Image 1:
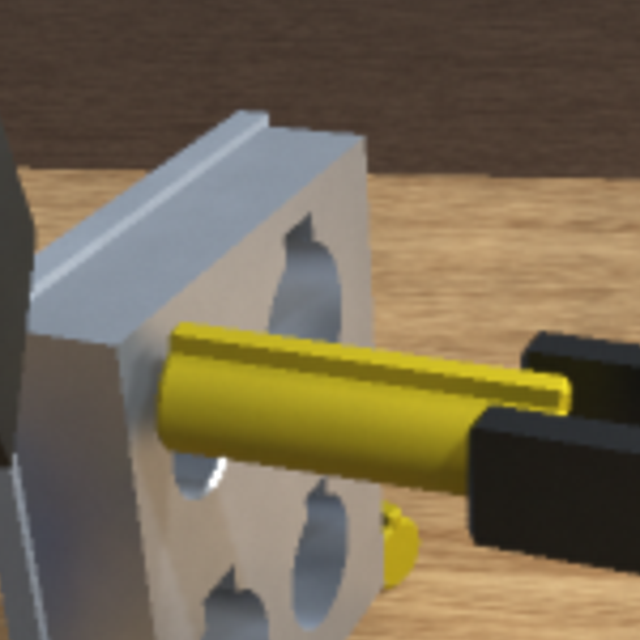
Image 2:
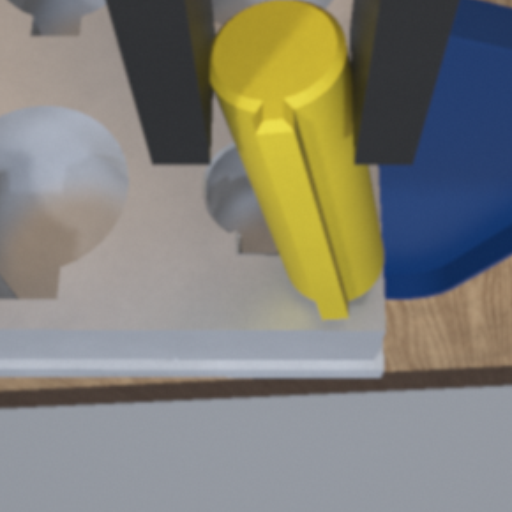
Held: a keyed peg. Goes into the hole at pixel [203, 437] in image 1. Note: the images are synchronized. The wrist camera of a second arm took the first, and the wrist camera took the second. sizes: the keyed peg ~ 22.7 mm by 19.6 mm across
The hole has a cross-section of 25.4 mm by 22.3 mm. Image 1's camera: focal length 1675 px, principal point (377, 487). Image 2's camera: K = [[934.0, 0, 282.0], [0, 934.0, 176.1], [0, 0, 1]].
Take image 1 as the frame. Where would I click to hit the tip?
(170, 393)

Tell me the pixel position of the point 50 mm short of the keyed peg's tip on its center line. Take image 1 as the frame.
(459, 437)

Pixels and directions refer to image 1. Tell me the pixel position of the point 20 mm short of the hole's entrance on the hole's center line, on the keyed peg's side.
(302, 453)

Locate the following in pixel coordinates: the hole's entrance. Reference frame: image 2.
(259, 187)

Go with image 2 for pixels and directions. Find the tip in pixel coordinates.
(335, 260)

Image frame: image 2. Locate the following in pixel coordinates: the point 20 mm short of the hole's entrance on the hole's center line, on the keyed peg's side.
(258, 143)

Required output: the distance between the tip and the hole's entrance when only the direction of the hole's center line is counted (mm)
3.3 mm

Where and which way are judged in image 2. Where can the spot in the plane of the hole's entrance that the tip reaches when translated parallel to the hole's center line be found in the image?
(333, 265)

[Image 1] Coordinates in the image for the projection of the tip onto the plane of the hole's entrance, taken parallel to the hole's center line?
(153, 391)

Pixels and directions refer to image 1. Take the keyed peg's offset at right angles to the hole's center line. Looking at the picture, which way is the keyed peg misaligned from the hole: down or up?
Up

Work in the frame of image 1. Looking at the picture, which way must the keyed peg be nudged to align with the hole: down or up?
Down

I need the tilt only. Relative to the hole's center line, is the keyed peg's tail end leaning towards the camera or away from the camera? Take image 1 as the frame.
Away

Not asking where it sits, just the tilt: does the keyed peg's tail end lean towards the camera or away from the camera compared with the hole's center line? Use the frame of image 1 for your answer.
Away

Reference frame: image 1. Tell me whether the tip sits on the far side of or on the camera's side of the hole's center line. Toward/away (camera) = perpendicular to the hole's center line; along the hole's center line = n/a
Camera's side

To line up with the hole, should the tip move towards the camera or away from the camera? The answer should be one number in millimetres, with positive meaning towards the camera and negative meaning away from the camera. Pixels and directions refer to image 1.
-21.8

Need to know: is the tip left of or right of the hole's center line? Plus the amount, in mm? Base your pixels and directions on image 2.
Right, 16.2 mm

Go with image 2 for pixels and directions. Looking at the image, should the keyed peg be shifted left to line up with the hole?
Yes
